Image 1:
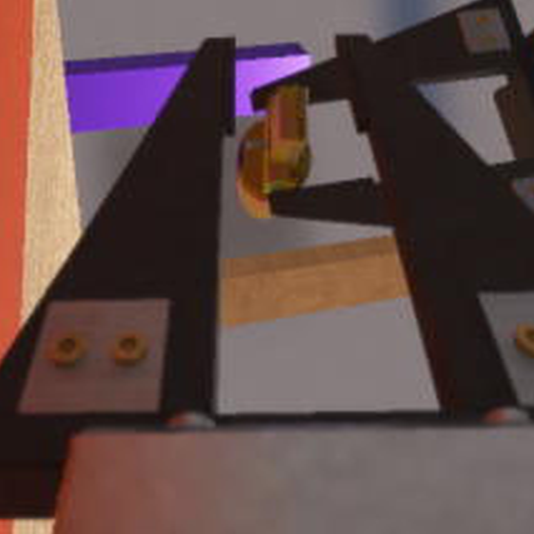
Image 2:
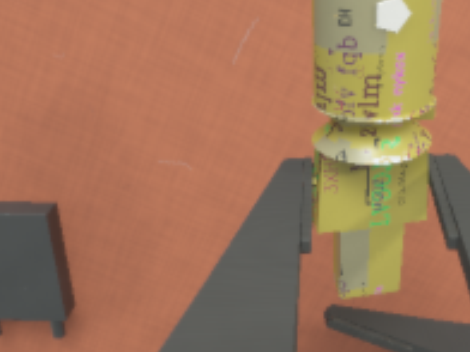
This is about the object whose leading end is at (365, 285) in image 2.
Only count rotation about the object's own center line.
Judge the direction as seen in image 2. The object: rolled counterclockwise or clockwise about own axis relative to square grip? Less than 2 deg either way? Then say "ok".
Counterclockwise
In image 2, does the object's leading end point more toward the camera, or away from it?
Away
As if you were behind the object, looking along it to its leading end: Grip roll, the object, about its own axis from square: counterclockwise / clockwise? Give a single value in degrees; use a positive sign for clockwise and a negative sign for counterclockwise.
-12
